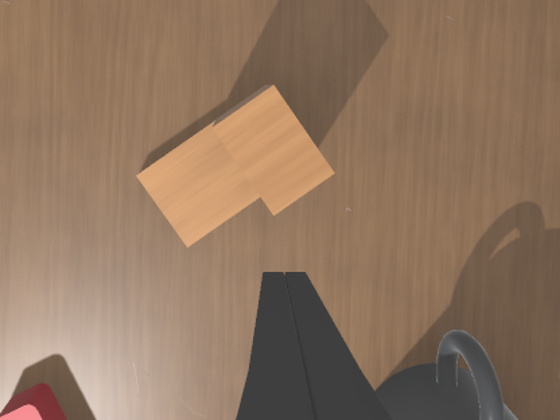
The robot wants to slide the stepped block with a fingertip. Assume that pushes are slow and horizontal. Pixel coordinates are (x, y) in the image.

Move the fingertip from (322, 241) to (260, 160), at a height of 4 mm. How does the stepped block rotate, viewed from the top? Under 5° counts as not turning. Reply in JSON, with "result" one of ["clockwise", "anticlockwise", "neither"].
{"result": "neither"}
